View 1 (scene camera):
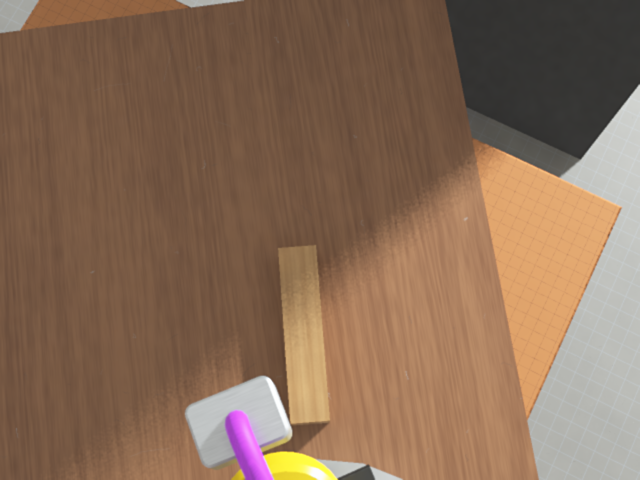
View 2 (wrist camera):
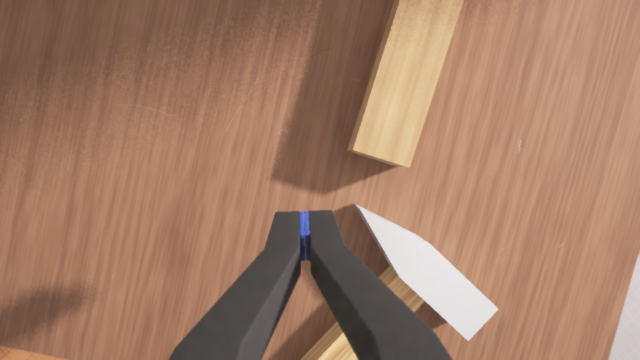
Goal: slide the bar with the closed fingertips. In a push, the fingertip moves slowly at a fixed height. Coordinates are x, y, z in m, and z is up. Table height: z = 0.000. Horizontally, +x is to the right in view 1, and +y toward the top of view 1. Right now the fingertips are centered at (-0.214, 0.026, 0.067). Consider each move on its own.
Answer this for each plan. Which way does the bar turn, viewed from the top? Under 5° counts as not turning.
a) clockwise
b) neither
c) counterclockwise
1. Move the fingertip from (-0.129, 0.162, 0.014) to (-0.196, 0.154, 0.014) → c
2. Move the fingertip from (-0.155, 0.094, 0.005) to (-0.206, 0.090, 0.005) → a
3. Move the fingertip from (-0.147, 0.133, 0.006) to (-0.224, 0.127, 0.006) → a
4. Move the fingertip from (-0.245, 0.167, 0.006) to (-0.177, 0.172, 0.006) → a
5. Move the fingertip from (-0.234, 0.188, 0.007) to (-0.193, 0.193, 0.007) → a
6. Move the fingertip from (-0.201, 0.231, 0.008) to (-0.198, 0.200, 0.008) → b
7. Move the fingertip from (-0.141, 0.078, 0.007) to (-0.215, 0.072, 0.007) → a
